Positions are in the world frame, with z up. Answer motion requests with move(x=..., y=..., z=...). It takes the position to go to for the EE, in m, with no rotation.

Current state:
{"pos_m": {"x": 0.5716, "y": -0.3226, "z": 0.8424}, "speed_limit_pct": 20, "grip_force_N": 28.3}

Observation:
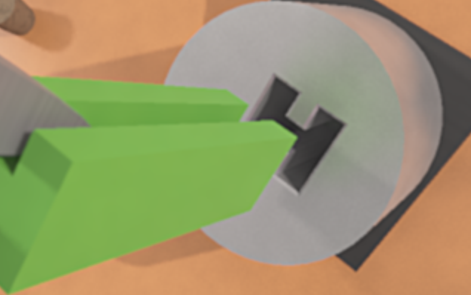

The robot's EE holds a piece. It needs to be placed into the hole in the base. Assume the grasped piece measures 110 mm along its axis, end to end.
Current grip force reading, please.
28.3 N
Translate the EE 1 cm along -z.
move(x=0.5716, y=-0.3226, z=0.8324)
